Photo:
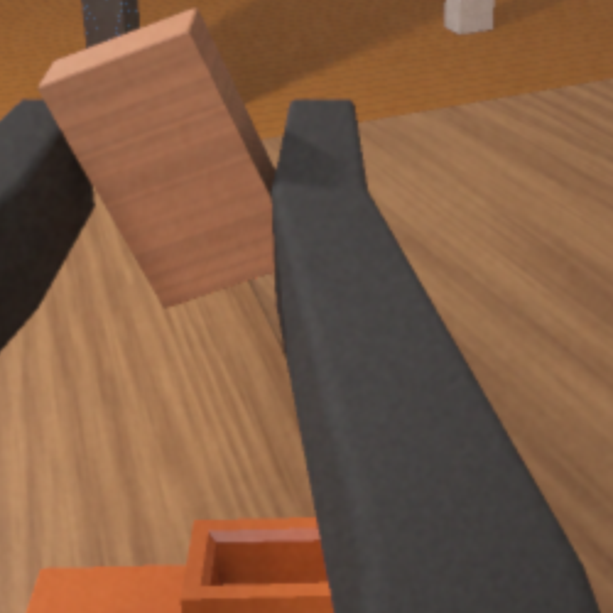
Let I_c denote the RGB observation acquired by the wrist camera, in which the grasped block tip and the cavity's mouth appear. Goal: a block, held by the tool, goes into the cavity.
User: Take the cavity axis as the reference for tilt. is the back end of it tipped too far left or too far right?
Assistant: left

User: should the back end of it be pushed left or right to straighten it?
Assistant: right

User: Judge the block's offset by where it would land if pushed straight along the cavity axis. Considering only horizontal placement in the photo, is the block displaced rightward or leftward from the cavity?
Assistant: It's displaced leftward.

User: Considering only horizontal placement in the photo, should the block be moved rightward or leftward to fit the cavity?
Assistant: It should be moved rightward.

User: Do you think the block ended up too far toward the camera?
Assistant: No

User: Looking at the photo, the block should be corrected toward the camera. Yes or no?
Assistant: Yes

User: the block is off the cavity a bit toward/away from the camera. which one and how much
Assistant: away, 2 mm

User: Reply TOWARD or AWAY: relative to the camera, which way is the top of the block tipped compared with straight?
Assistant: TOWARD
